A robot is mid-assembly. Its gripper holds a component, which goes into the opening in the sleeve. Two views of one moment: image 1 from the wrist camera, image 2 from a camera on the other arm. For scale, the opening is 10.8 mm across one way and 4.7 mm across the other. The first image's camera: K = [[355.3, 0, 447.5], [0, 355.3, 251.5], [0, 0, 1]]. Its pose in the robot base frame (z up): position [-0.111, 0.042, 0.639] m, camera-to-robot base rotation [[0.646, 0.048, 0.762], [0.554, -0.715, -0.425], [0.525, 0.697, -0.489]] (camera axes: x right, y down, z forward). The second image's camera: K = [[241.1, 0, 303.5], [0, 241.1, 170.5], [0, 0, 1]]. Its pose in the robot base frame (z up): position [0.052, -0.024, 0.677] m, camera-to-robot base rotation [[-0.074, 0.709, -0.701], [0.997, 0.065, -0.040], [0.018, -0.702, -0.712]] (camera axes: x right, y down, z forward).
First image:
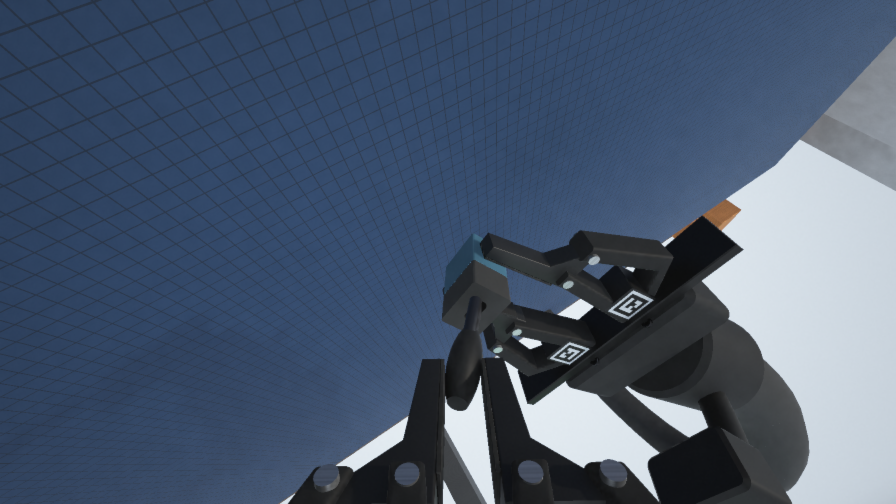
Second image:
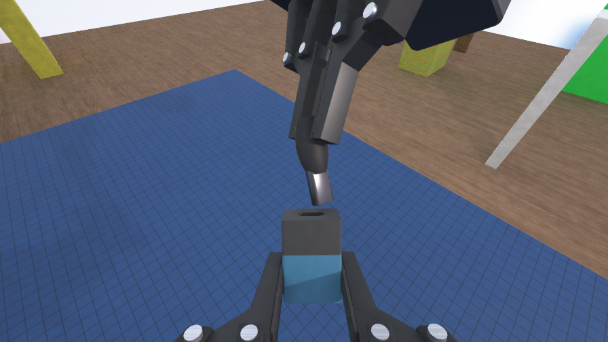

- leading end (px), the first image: [475, 305]
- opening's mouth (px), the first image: [475, 311]
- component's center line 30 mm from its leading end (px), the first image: [460, 384]
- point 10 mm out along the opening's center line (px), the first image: [475, 331]
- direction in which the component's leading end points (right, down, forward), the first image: [0.20, -0.64, 0.74]
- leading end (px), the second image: [323, 202]
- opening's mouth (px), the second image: [311, 214]
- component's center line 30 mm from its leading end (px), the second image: [309, 131]
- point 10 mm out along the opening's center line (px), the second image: [310, 189]
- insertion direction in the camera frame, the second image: [0.02, 0.99, 0.10]
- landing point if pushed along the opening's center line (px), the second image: [323, 211]
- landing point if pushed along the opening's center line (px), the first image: [475, 298]
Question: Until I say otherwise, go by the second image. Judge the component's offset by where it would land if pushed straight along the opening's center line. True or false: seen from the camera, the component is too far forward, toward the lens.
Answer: False
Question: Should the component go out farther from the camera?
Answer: No
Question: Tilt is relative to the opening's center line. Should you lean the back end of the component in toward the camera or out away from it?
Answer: toward
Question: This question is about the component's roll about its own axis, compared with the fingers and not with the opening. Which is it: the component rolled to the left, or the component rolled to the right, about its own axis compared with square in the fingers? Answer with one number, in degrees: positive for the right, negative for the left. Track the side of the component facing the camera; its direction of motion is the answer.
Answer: 0.3
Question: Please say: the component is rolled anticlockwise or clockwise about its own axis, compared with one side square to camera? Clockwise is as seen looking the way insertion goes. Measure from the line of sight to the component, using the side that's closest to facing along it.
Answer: anticlockwise
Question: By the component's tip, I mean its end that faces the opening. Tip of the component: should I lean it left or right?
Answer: Left.
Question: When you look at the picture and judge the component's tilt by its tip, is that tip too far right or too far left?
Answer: The tip is too far right.
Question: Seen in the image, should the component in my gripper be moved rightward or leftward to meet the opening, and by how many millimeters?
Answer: Leftward, 5.0 mm
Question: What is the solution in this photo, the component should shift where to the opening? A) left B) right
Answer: A
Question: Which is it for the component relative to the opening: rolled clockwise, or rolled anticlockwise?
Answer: anticlockwise
